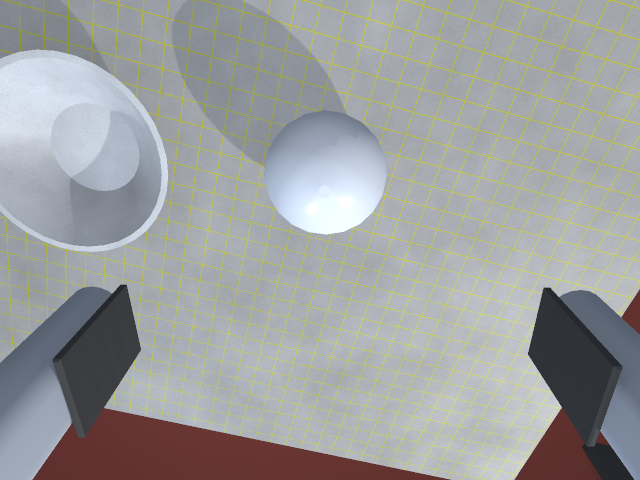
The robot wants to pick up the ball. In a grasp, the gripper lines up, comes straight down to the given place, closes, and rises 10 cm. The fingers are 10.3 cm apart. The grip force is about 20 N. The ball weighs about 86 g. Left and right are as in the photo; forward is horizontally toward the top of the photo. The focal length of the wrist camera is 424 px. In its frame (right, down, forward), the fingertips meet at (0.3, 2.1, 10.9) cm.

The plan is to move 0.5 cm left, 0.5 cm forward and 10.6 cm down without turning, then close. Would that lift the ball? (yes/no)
no
